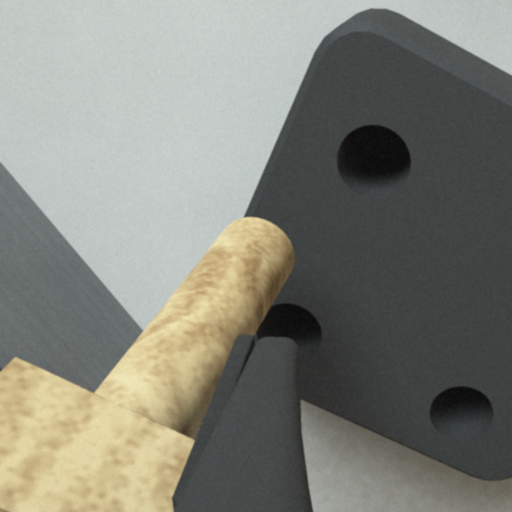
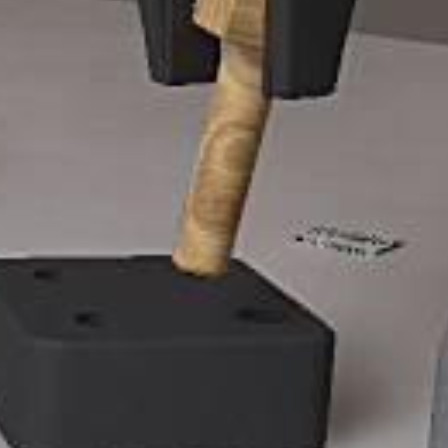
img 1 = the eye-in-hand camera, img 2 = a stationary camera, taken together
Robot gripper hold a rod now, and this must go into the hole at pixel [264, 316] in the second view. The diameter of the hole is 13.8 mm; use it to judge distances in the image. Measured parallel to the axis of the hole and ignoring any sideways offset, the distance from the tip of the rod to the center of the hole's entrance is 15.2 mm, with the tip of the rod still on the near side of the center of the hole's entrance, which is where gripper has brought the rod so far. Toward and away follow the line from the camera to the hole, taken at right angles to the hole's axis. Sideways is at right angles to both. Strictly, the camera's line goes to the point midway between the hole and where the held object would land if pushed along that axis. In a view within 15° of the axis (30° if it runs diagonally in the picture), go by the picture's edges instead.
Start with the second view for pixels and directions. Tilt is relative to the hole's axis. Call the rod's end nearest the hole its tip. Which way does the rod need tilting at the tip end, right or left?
Right
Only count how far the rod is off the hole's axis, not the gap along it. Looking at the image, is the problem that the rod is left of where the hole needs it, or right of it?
It's left of it.
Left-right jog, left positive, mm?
-17 mm
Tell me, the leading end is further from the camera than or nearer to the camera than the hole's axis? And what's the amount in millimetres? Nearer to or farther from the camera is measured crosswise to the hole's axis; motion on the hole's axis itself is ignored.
18 mm nearer
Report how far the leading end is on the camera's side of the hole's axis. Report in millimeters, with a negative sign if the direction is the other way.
18
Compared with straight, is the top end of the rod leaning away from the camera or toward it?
Away
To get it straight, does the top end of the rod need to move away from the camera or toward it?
Toward
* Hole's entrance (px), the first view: (288, 333)
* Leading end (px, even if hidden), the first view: (260, 247)
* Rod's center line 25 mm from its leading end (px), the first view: (204, 329)
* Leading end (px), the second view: (197, 269)
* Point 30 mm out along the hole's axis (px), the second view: (273, 195)
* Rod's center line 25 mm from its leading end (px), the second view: (224, 166)
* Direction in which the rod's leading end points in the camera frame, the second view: [-0.23, 0.94, 0.25]
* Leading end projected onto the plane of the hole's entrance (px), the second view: (193, 331)
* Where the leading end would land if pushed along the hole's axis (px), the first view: (278, 219)
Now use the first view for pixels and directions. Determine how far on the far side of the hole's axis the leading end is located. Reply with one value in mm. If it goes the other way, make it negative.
-22
